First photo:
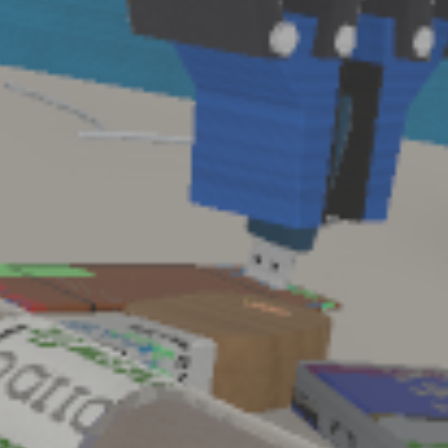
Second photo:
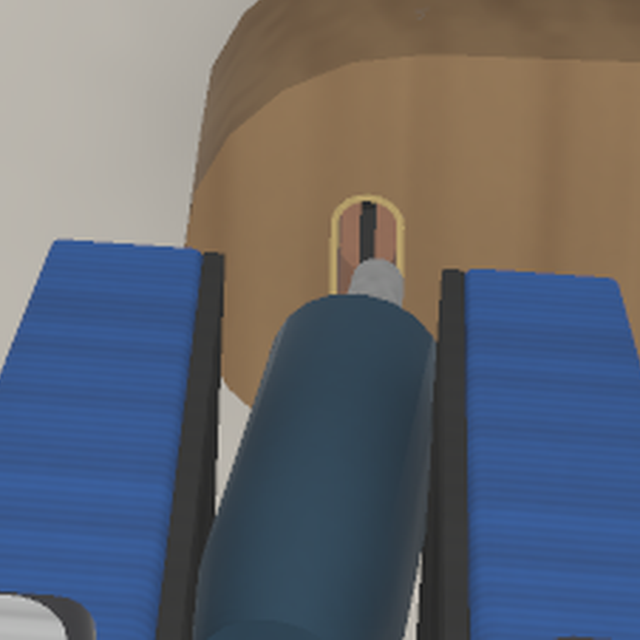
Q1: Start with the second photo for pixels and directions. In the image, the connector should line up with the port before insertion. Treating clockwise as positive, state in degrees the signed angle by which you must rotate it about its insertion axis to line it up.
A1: -2°
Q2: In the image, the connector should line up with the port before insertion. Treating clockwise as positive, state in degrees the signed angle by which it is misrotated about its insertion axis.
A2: +2°
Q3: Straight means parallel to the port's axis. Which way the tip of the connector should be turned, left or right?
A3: It should be turned to the left.
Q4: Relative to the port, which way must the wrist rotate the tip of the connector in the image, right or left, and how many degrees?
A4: Left, 6 degrees
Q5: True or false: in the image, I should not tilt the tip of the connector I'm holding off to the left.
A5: False
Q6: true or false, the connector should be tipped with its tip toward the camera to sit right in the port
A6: true
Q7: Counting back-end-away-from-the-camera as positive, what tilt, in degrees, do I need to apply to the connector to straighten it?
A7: 7 degrees
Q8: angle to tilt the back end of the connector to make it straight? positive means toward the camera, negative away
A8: -7°
